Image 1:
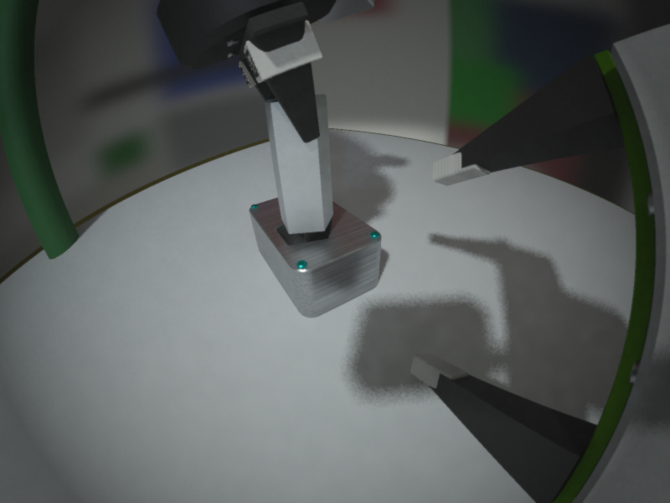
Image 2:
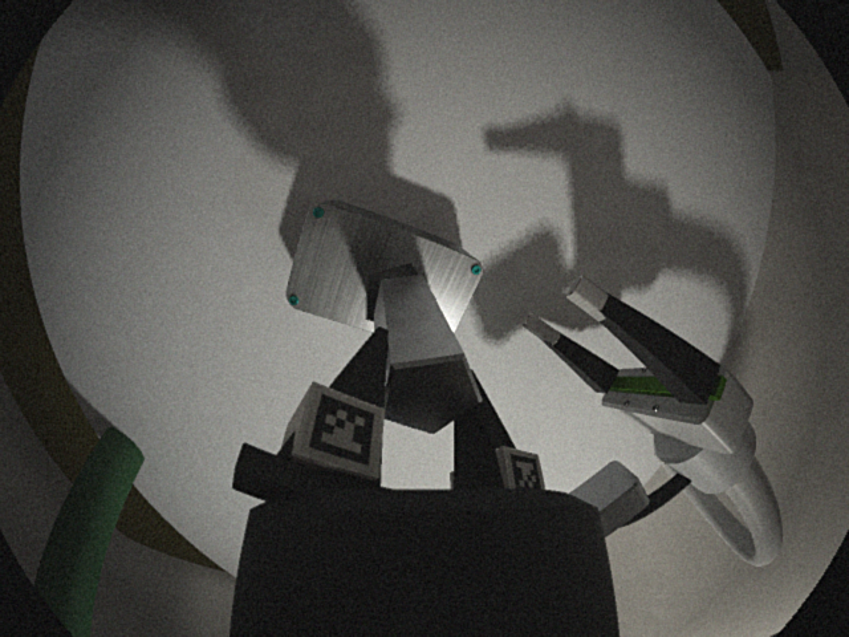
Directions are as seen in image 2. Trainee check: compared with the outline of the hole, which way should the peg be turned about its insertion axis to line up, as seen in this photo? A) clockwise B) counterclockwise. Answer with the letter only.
B
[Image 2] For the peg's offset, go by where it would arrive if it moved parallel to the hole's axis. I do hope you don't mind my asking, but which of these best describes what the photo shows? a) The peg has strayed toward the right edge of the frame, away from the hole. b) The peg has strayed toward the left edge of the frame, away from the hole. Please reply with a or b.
a
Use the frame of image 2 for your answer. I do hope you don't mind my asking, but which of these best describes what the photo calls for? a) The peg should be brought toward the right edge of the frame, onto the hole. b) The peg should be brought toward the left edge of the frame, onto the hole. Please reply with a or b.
b
